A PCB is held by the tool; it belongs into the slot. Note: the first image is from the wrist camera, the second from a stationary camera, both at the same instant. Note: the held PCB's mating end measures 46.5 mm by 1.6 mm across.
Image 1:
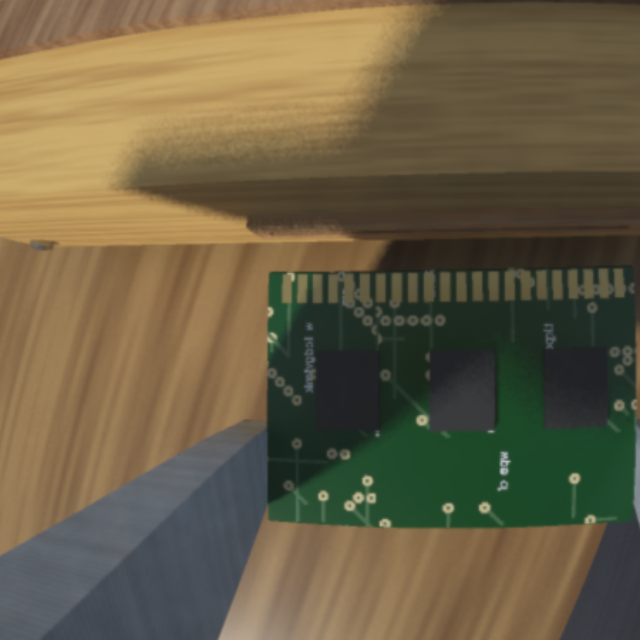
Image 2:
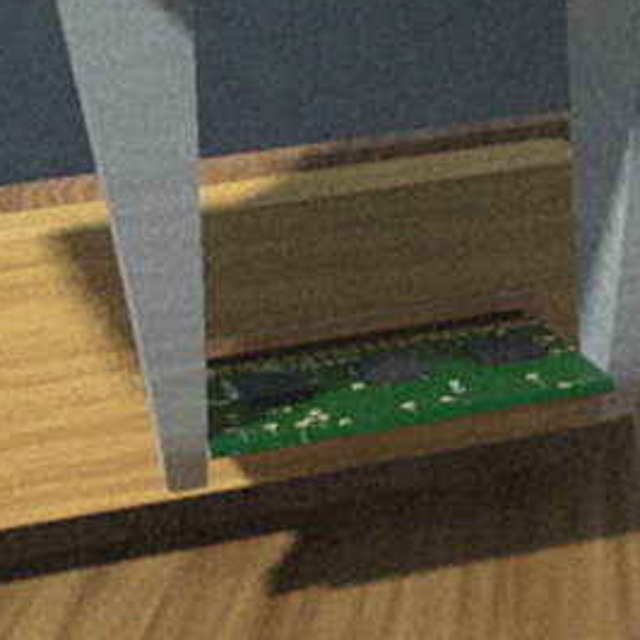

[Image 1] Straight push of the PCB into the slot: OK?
Yes. It's lined up and straight, so slide it straight in.
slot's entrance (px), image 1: [450, 230]
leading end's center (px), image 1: [450, 270]
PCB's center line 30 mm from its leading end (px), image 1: [450, 508]
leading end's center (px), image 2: [356, 351]
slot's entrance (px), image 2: [347, 343]
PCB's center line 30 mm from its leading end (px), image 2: [412, 412]
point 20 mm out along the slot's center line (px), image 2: [382, 381]
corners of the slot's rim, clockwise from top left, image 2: [162, 364], [523, 307], [524, 323], [164, 381]
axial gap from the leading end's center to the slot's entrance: 5.1 mm
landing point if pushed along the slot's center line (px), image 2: [347, 342]
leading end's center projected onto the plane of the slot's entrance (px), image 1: [450, 230]
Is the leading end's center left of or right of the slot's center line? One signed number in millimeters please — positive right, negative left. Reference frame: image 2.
0.0
